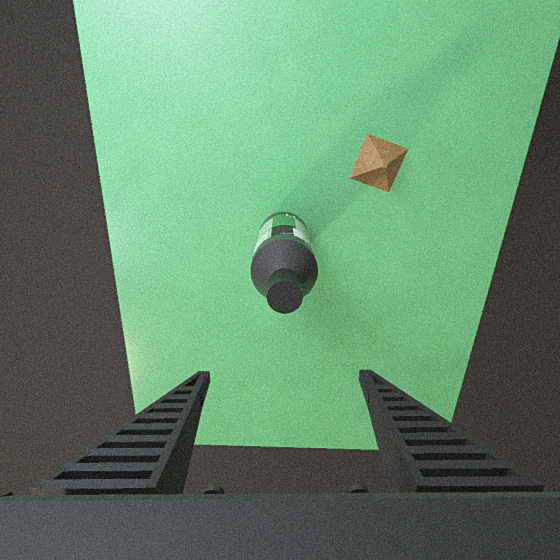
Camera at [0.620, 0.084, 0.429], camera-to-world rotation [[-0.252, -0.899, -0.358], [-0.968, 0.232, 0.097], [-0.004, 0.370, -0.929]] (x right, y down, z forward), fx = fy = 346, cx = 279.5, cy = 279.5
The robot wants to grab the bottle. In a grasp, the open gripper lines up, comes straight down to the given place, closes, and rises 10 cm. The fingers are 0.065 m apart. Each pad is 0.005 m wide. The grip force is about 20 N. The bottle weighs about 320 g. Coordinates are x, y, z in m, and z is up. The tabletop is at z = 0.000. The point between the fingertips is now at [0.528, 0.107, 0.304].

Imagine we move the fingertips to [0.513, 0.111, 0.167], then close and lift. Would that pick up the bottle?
Yes

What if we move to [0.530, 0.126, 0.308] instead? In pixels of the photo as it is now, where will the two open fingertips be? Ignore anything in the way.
[165, 387] and [315, 385]

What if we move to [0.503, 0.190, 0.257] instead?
[110, 387] and [215, 386]

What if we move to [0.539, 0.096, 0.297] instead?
[229, 341] and [376, 339]

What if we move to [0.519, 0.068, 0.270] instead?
[297, 334] and [420, 332]
